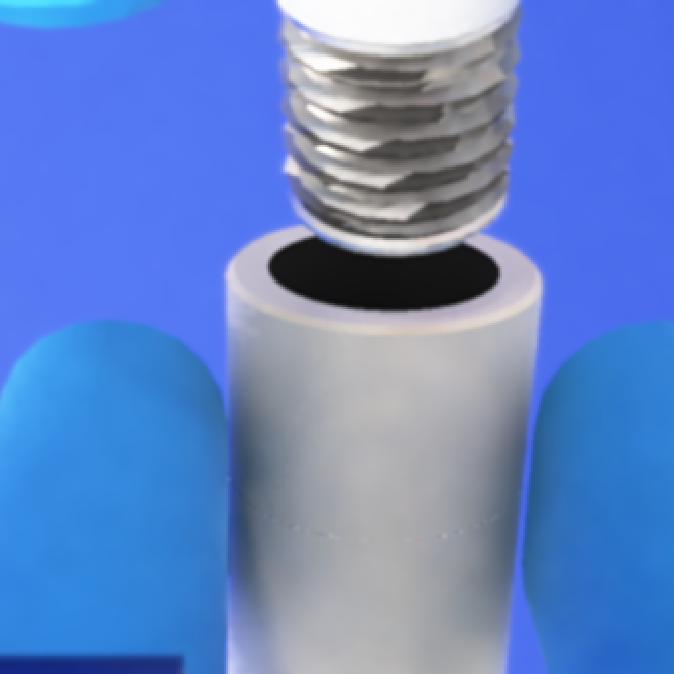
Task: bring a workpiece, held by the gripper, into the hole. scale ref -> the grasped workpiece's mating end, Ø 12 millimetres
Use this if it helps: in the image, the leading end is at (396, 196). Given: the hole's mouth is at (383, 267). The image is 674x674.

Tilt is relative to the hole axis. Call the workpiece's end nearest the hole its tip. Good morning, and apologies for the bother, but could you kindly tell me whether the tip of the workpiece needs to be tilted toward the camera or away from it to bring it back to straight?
Toward
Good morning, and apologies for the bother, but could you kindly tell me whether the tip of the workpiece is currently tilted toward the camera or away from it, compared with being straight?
Away
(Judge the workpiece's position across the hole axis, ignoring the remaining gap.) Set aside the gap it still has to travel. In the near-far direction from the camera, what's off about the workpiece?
It's too near the camera.
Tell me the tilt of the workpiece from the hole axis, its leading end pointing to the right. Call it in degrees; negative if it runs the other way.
2
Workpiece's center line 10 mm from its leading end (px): (399, 21)
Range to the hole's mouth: 9.8 cm
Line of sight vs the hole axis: 70°
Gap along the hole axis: 6 mm
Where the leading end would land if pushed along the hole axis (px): (391, 305)
